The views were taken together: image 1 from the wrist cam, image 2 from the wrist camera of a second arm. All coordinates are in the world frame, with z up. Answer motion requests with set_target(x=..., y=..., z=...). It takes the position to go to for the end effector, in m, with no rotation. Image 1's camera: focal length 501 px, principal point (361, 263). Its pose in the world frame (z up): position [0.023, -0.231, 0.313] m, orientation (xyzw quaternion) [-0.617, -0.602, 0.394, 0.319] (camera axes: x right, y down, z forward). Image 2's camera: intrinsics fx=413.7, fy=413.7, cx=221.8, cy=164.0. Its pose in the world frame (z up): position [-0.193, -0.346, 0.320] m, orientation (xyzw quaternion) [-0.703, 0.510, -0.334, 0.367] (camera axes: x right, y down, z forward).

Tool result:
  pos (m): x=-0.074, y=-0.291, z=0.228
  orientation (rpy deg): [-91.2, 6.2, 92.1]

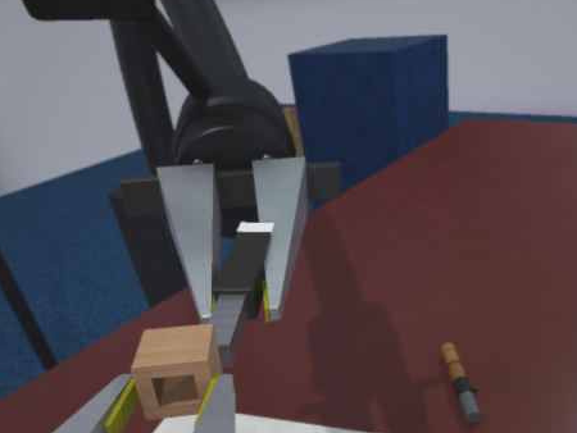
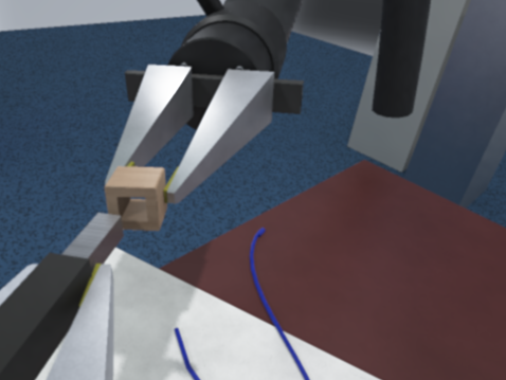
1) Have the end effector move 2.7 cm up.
set_target(x=-0.074, y=-0.291, z=0.255)
